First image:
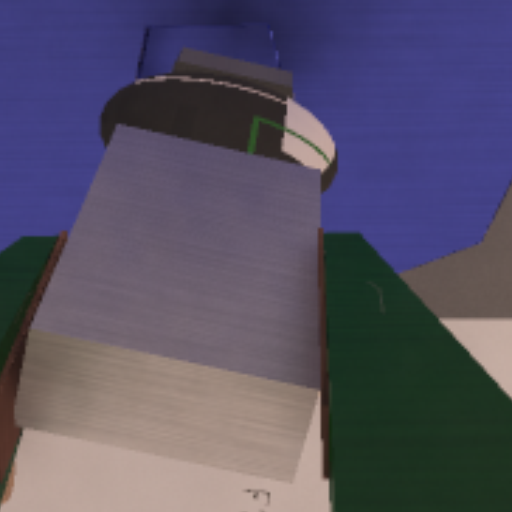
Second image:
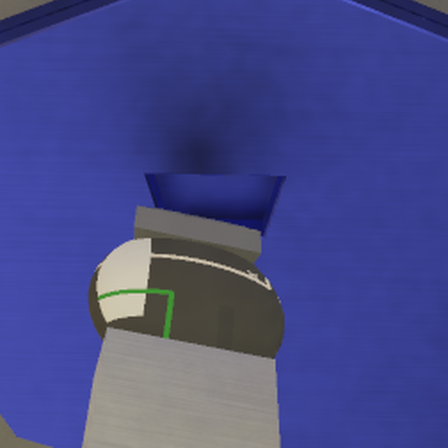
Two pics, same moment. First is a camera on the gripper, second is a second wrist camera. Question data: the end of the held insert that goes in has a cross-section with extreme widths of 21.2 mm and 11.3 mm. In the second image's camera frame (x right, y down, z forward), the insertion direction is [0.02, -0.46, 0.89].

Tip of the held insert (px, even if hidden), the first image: [231, 86]
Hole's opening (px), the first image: [209, 70]
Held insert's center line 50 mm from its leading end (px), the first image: [192, 272]
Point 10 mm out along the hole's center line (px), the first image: [203, 95]
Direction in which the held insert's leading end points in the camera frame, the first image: [0.02, -0.31, 0.95]
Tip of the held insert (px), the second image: [192, 230]
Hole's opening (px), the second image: [215, 207]
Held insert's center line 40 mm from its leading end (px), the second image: [180, 424]
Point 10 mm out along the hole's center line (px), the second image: [213, 244]
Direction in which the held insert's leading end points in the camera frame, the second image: [0.00, -0.45, 0.89]
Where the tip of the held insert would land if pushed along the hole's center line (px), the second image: [194, 206]
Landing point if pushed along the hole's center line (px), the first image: [234, 70]

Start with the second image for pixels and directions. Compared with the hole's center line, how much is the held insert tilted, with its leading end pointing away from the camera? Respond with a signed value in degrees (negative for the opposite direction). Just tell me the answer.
1

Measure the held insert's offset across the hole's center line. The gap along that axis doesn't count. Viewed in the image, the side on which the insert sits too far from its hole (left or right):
Left

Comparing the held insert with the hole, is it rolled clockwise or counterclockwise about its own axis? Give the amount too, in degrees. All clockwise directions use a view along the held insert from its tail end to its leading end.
Clockwise, 14°

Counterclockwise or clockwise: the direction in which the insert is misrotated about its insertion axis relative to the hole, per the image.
clockwise
